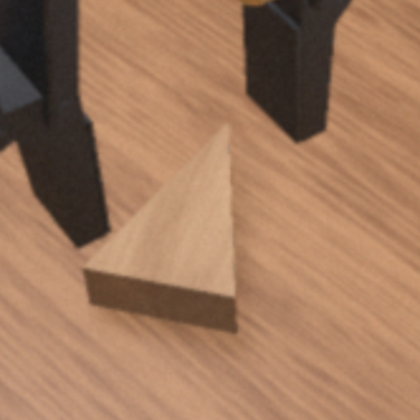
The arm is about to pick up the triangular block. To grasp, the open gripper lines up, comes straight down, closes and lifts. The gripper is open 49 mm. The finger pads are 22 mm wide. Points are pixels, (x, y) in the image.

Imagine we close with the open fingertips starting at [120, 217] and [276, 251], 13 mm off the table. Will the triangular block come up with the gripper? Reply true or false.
true
